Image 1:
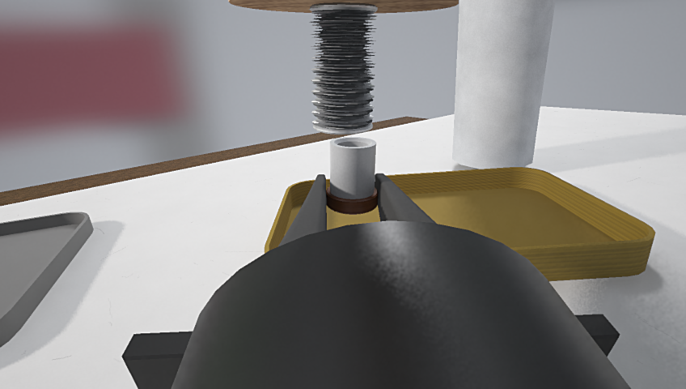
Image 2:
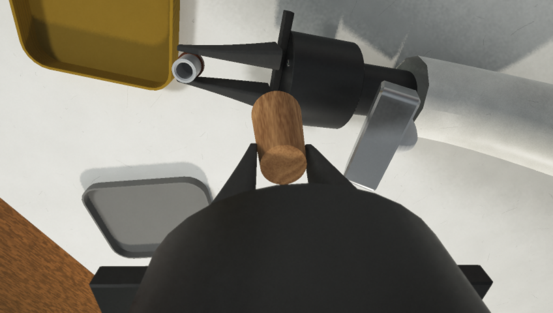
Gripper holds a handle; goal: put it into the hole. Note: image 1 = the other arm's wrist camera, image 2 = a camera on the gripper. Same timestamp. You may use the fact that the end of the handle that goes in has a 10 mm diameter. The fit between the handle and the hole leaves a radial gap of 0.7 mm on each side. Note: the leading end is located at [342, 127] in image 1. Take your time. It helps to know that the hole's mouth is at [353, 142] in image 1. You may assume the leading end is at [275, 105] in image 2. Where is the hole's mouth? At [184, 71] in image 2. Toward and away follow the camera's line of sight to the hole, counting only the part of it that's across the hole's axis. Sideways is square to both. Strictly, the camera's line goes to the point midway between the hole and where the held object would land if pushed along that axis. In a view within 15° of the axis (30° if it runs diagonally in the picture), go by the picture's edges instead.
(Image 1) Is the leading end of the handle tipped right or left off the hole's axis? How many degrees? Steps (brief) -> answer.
Leading end at [342, 127]
10 mm back along its center line: [343, 61]
If it were straight, that would be at [343, 61]
The difference has a component of 0.1 px left
At about 6.64 px/mm, that's 0.1 / 6.64 = 0.0 mm
Its back end leans asin(0.0 / 10) = 0° that way
Answer: 0 deg

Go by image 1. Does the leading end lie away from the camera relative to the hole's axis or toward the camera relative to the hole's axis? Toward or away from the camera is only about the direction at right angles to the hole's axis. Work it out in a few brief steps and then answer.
Image 1: leading end at [342, 127], hole at [353, 142]
Image 2: leading end at [275, 105], hole at [184, 71]
Let g be the gap along the axis, d the offset away from image 1's camera, and s the offset to the right in image 1
s ≈ -2.3 mm
In image 1 it looks 2.3 mm out along the axis: 0.97 g + 0.24 d = 2.3
In image 2 it looks 54.5 mm across the axis (down is positive): -0.81 d - 0.59 s = 54.5
Solving: g = 18.6 mm, d = -65.6 mm
Answer: Toward

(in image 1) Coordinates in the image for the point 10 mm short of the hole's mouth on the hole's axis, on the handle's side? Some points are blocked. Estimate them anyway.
[353, 113]

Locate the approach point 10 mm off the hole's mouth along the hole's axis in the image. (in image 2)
[180, 74]

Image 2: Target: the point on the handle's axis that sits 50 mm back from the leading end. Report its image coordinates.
[279, 138]

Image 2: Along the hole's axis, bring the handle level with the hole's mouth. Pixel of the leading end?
[274, 96]

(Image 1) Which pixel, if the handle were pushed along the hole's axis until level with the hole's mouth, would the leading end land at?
[341, 230]
